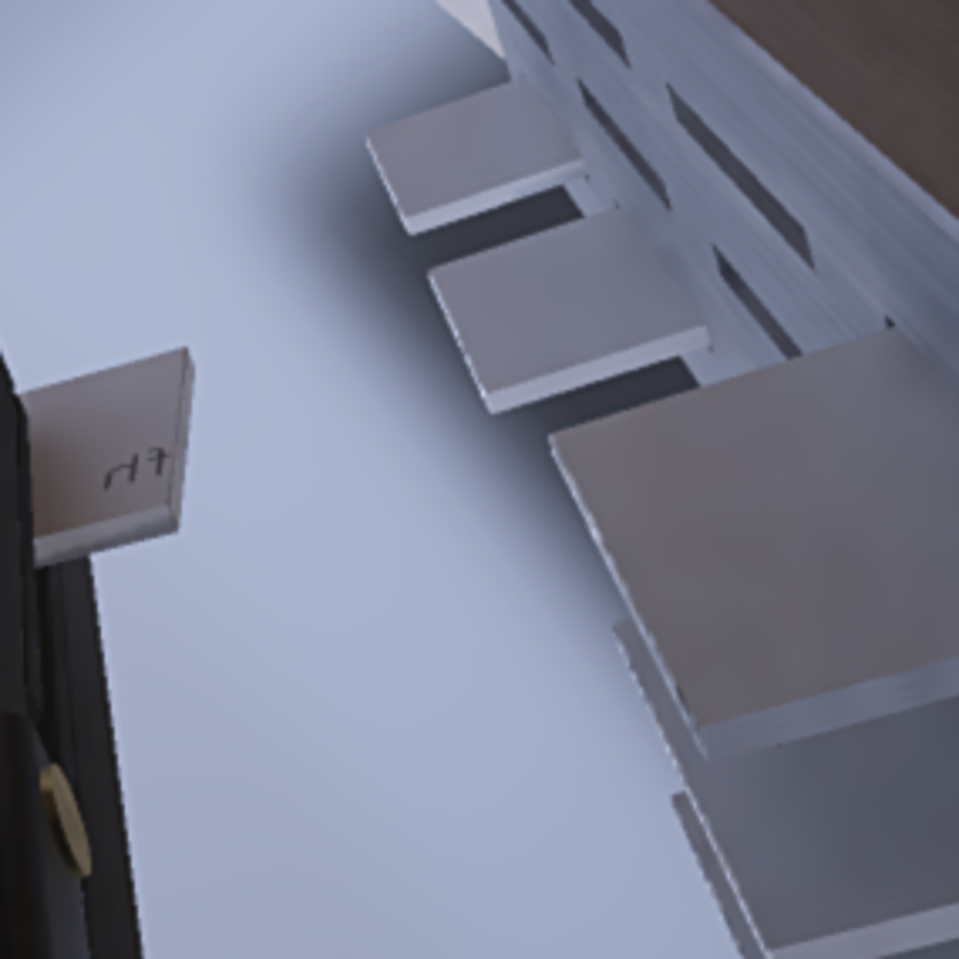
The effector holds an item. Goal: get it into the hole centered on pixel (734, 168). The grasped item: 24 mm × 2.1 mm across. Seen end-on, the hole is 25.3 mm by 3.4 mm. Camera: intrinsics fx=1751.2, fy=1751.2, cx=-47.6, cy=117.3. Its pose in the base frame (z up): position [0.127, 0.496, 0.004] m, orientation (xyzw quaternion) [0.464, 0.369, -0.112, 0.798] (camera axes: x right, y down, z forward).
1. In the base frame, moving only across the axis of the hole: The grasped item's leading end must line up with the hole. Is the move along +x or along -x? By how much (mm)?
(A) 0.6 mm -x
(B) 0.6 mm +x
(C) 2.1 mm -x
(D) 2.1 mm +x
C

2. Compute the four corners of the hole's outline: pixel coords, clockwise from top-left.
(665, 81), (804, 228), (816, 275), (676, 120)

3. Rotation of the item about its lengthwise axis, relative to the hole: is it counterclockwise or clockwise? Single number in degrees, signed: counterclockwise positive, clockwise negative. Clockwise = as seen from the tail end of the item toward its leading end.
+7

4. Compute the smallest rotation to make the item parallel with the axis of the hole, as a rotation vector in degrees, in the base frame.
[-5, -1, -2]

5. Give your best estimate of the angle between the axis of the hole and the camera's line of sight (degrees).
78°

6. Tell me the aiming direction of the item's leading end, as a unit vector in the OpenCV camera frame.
[0.91, -0.30, -0.27]

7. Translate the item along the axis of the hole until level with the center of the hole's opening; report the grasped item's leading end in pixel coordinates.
(769, 240)

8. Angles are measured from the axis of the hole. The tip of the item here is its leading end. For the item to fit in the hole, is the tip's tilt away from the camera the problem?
No

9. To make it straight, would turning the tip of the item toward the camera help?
No

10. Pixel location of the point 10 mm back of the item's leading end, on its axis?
(52, 465)

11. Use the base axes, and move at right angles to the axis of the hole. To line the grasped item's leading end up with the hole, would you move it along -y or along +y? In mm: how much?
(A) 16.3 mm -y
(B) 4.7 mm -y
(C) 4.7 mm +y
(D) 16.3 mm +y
B

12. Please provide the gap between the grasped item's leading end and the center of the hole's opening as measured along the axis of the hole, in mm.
41.1 mm

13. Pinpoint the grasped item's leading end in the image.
(184, 430)

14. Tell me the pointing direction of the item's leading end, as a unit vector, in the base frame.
[0.36, 0.20, -0.91]

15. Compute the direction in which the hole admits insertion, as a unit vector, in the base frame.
[0.38, 0.11, -0.92]

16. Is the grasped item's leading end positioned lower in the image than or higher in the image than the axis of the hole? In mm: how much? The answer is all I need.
lower, 5.2 mm

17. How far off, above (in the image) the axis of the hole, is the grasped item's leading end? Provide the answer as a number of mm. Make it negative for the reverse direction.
-5.2

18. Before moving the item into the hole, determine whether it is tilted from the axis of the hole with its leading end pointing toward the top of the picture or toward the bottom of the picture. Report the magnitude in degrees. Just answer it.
down, 3°

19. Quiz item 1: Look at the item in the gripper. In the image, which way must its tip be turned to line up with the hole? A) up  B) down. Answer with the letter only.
A

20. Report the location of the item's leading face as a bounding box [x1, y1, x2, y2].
[169, 345, 196, 531]

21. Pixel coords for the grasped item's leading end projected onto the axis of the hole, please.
(162, 359)
